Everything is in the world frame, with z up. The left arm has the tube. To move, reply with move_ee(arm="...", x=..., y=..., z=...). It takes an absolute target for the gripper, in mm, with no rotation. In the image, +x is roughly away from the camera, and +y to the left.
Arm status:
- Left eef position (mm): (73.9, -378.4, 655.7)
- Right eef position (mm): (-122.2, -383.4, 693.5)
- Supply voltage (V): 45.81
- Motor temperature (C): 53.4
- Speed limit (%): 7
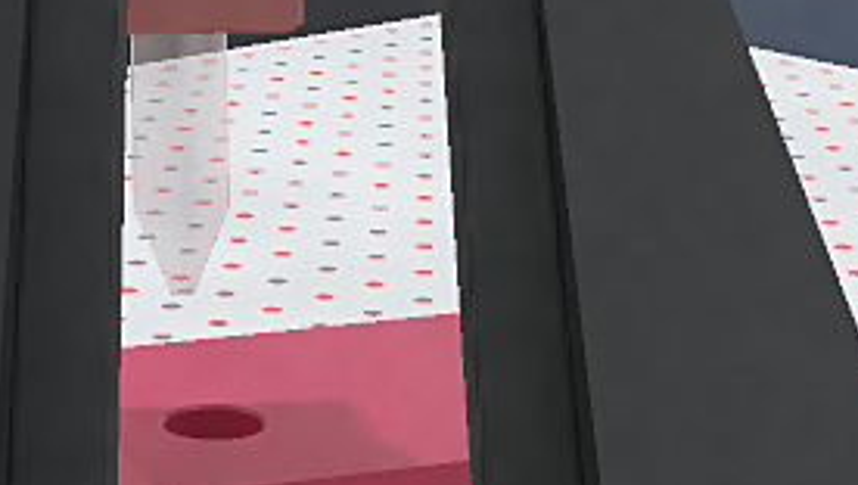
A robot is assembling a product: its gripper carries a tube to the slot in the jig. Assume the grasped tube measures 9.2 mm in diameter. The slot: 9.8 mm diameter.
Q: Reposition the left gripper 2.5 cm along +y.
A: move_ee(arm="left", x=73.9, y=-353.4, z=655.7)
